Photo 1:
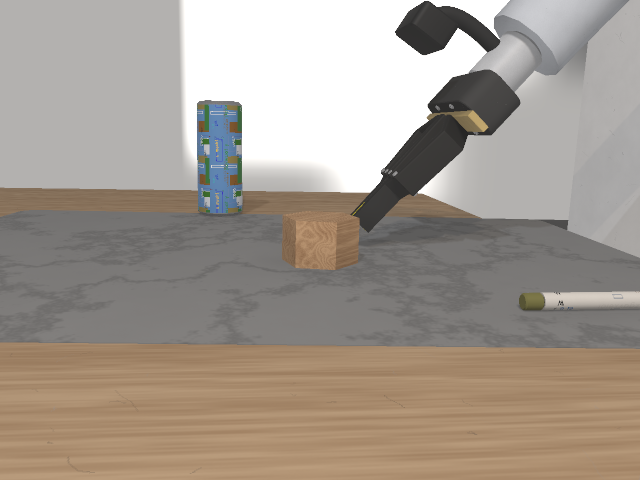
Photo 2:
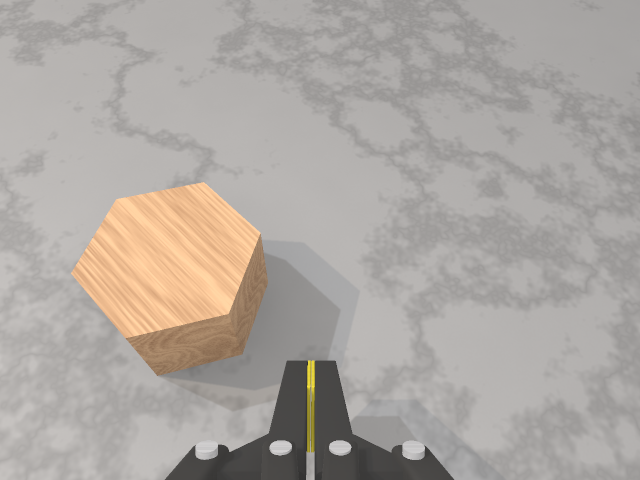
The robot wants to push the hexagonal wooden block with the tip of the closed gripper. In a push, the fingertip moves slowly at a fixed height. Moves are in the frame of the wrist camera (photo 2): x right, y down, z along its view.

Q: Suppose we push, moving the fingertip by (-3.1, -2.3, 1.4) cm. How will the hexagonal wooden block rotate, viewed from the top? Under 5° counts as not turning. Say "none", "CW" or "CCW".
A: none

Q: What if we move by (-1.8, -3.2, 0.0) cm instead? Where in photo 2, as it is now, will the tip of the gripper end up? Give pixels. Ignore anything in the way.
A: (251, 286)

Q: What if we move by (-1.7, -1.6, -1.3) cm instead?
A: (249, 346)

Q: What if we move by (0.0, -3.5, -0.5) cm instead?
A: (310, 277)

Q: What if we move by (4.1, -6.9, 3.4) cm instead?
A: (420, 181)

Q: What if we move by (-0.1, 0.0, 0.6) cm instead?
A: (308, 384)

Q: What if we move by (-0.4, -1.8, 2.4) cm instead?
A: (300, 320)
